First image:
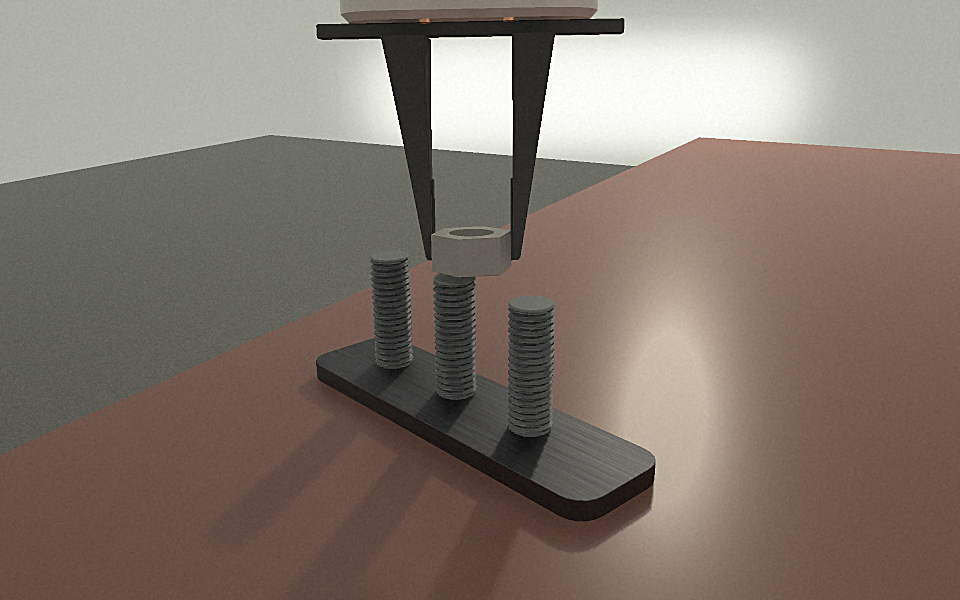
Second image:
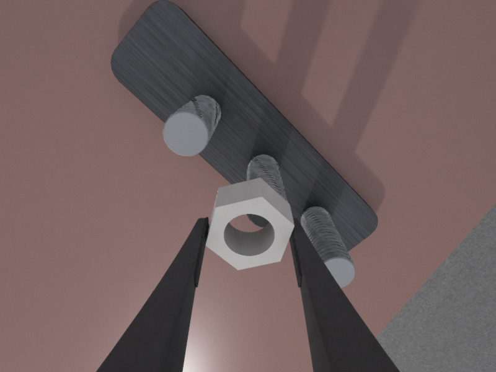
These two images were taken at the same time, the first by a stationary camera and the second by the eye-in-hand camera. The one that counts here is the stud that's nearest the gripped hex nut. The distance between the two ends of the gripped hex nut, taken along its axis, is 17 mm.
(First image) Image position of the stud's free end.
x=454, y=276

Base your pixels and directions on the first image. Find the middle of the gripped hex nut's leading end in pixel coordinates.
x=472, y=269

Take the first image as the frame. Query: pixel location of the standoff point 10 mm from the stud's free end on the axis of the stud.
x=453, y=255

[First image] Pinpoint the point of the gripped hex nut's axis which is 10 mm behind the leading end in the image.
x=471, y=247

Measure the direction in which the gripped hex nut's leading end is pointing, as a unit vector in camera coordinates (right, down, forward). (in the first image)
[0.01, 0.97, 0.25]

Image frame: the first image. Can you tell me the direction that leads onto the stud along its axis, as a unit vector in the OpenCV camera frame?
[0.01, 0.94, 0.33]

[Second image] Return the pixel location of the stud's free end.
x=267, y=210

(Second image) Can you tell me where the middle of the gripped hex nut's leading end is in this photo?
x=249, y=213

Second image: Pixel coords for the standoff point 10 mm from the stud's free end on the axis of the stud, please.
x=268, y=220

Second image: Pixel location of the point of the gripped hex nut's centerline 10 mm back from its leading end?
x=249, y=225

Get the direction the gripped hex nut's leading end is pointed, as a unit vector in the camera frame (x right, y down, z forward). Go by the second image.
[0.00, -0.45, 0.89]

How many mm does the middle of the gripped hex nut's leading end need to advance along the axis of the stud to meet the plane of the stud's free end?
4 mm

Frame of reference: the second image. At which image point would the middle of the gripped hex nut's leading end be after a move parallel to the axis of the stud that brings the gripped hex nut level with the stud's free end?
x=249, y=209

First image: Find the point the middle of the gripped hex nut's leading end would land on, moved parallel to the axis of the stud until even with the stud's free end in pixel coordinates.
x=472, y=276

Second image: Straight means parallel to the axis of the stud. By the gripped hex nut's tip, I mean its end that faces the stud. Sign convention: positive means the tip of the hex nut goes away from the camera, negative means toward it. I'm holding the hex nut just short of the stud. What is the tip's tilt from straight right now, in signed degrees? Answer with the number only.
-5.2

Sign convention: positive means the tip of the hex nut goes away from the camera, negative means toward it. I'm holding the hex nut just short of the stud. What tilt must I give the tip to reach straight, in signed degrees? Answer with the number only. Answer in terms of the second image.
5.2

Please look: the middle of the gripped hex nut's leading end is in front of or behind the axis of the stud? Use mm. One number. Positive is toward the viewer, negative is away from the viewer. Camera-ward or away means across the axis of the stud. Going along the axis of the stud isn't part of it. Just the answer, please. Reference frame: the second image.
1

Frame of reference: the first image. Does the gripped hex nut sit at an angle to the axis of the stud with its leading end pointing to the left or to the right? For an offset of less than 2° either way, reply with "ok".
ok

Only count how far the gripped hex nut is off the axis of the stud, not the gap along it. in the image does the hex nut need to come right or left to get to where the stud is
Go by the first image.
left

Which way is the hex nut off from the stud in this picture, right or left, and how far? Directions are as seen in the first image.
Right, 8 mm
